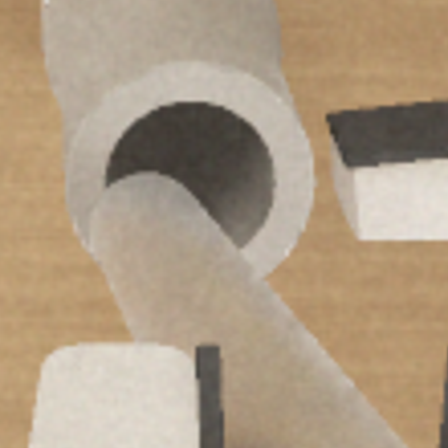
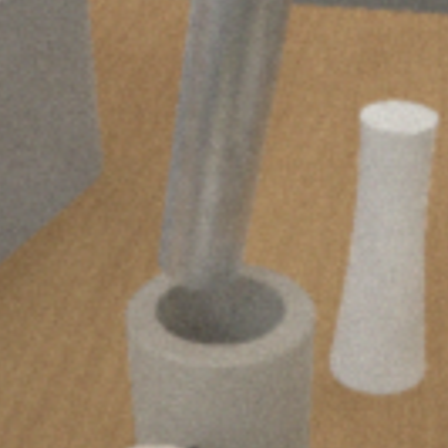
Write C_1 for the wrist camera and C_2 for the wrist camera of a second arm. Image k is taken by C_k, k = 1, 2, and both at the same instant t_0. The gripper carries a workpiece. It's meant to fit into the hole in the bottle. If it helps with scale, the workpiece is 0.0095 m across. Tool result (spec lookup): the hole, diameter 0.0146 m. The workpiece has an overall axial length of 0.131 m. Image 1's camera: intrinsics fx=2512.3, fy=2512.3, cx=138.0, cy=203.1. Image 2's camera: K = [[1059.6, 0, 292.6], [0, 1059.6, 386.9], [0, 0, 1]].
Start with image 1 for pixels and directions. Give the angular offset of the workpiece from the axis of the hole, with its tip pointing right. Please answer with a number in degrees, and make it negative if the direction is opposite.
-4

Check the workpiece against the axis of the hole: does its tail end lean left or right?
right

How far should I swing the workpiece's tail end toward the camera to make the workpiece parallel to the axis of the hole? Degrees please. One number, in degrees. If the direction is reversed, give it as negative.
-9

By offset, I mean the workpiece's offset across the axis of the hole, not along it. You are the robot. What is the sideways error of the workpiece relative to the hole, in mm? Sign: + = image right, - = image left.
-4 mm

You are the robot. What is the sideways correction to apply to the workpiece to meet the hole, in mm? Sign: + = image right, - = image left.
+4 mm

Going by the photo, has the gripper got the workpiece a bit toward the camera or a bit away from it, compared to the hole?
A bit away from the camera, 2 mm.
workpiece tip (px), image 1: [146, 229]
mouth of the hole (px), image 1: [190, 184]
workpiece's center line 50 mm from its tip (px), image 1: [210, 331]
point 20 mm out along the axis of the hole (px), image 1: [204, 257]
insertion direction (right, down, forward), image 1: [-0.04, -0.29, 0.96]
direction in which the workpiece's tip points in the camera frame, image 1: [-0.08, -0.12, 0.99]
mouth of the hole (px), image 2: [220, 308]
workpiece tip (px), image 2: [199, 264]
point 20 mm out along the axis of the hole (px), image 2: [217, 141]
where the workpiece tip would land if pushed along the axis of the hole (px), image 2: [200, 288]
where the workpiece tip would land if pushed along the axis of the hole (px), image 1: [144, 218]

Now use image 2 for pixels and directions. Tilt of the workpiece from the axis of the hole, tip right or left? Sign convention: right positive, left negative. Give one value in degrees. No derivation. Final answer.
-9

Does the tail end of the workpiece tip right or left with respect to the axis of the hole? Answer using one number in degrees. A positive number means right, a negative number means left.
9
